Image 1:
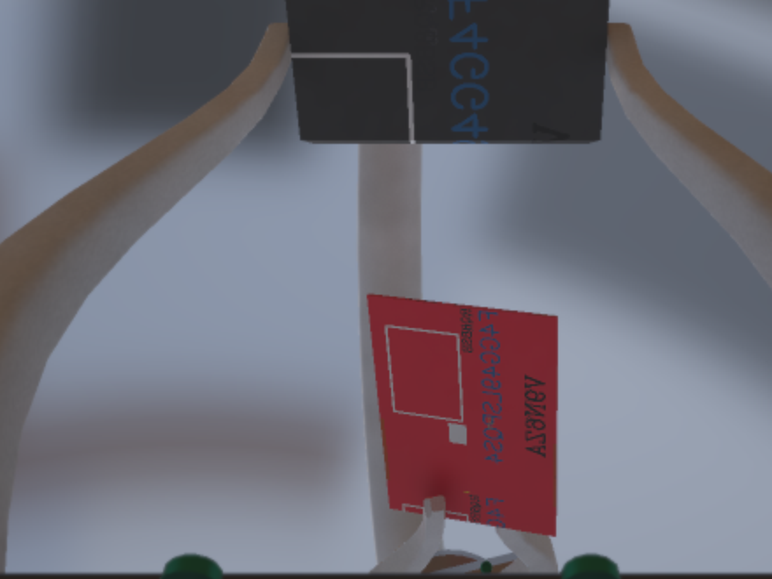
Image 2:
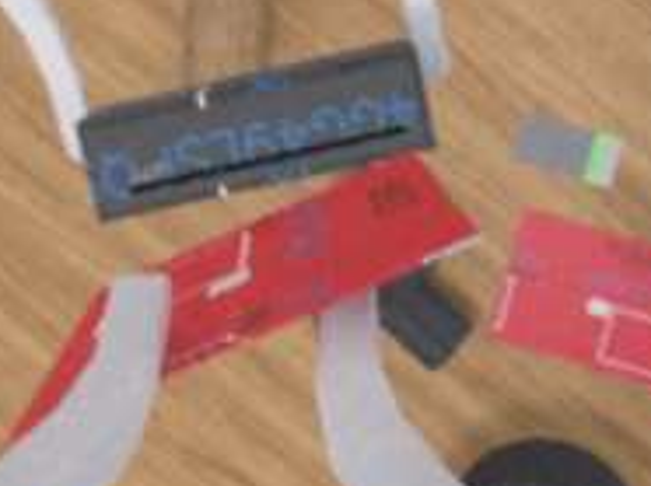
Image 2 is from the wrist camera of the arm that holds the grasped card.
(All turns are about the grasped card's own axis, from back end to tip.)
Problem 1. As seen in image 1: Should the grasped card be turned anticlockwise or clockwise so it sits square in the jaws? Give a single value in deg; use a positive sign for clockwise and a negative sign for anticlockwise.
-26
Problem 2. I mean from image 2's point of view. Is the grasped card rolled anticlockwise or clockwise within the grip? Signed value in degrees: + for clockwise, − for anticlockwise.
-26
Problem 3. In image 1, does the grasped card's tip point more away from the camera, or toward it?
Toward
